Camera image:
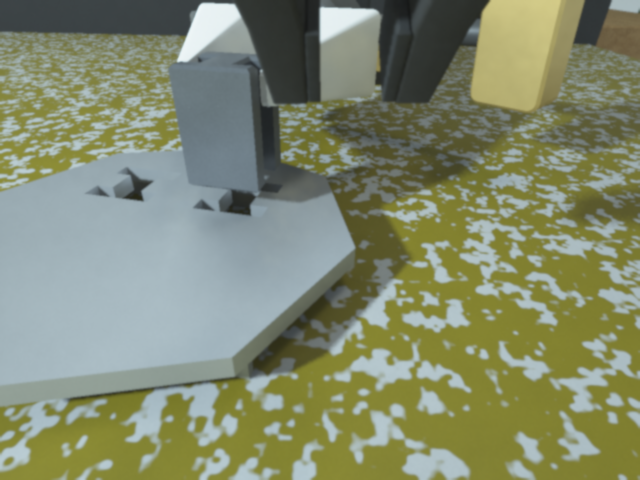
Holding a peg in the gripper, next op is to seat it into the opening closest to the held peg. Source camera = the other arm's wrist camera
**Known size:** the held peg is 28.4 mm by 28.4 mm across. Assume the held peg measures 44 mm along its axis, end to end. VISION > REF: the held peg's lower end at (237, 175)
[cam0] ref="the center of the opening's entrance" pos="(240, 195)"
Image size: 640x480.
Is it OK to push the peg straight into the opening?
Yes. It's lined up and straight, so slide it straight in.
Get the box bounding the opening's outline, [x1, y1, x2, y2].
[195, 178, 281, 216]
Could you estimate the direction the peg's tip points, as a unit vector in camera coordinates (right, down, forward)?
[-0.02, 0.83, 0.56]
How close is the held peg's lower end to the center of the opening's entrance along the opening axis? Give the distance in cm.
0.94 cm
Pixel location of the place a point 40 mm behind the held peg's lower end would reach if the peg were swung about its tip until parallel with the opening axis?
(226, 71)
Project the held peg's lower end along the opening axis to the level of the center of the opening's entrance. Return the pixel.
(239, 195)
